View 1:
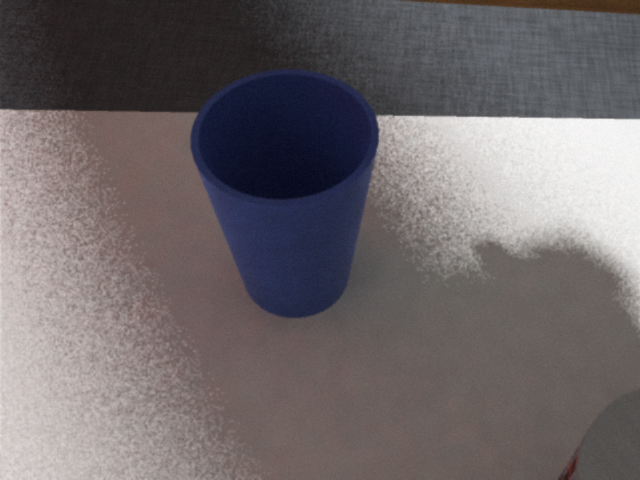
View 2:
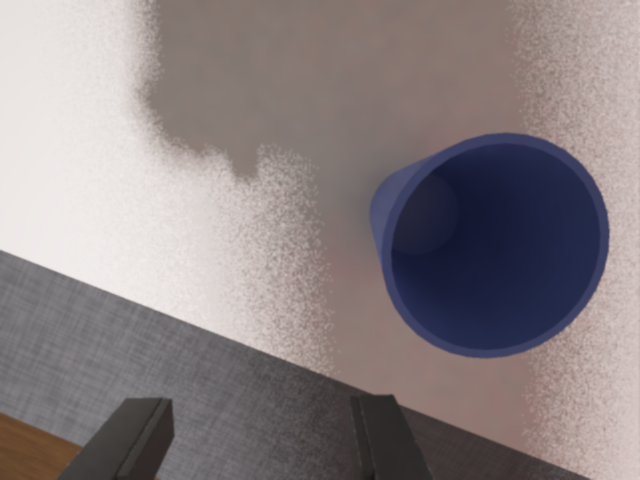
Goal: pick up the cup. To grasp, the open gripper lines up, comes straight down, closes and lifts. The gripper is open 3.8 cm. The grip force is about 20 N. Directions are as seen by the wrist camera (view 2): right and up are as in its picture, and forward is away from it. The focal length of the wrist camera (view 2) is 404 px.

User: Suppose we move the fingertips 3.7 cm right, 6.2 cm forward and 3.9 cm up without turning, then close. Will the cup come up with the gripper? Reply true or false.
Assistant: true

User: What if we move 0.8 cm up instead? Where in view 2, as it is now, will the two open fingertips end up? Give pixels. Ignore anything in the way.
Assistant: (174, 379) and (347, 377)

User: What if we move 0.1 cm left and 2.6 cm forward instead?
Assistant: (202, 376) and (336, 375)

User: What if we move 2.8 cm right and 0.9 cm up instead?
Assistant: (302, 375) and (474, 373)

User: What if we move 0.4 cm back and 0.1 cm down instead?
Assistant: (166, 431) and (348, 428)

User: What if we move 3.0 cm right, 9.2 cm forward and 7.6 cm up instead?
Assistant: (314, 155) and (399, 155)

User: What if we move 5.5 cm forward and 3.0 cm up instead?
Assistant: (230, 263) and (337, 263)
